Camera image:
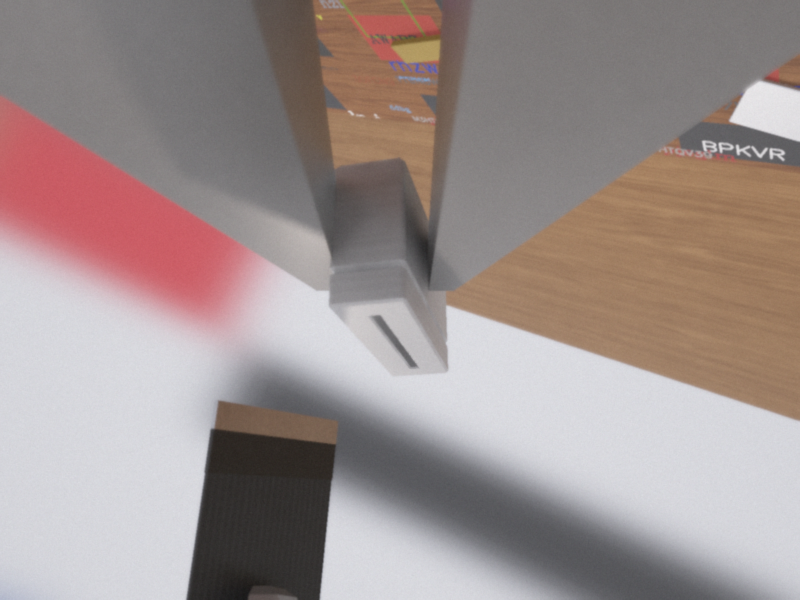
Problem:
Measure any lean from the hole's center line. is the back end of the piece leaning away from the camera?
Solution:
yes
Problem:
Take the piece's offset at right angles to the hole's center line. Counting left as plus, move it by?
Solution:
-18.0 mm
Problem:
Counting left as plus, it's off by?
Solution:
18.0 mm
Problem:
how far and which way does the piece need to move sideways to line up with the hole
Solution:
18.0 mm right
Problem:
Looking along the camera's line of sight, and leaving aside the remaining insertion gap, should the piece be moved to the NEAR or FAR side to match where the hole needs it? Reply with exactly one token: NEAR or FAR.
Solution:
NEAR
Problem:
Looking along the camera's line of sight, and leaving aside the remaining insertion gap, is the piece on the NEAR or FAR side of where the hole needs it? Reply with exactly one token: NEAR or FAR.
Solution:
FAR
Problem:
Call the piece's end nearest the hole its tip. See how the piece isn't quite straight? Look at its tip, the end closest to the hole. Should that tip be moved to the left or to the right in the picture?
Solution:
Left
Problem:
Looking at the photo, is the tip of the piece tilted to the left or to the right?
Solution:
To the right.
